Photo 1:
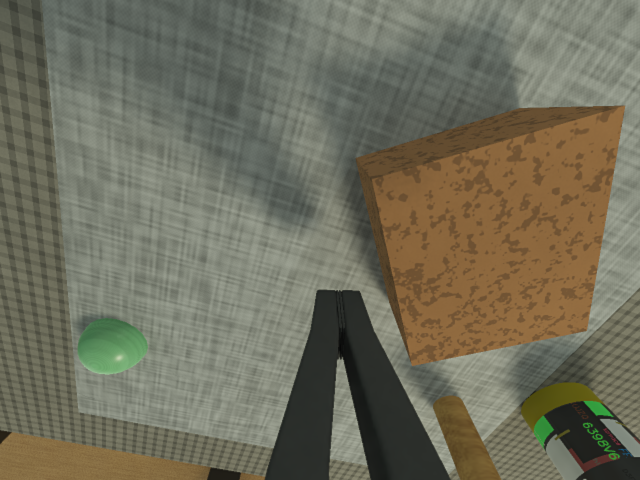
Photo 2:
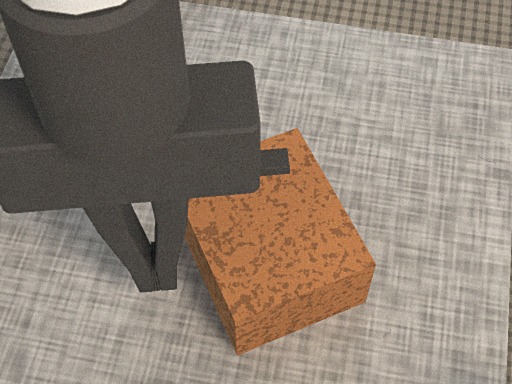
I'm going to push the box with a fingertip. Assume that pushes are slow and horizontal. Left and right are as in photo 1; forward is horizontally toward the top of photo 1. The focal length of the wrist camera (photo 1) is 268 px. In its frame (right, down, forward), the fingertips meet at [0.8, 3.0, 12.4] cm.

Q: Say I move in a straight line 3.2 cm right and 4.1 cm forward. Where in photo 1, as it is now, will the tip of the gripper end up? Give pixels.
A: [420, 221]

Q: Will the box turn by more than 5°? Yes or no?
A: Yes

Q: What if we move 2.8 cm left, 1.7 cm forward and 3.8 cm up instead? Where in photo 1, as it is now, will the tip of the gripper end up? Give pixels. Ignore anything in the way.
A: [254, 343]

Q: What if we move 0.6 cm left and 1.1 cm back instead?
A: [324, 323]

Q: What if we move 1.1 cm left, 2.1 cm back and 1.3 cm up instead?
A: [313, 360]

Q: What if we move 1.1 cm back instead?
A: [336, 323]
